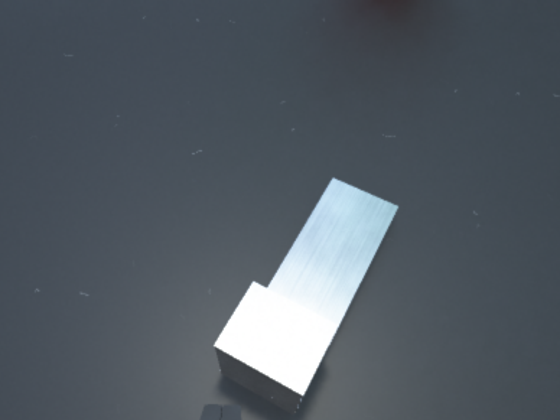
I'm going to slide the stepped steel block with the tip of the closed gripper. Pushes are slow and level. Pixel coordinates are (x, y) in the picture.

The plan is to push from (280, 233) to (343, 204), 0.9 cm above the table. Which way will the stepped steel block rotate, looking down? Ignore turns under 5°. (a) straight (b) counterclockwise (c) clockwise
c
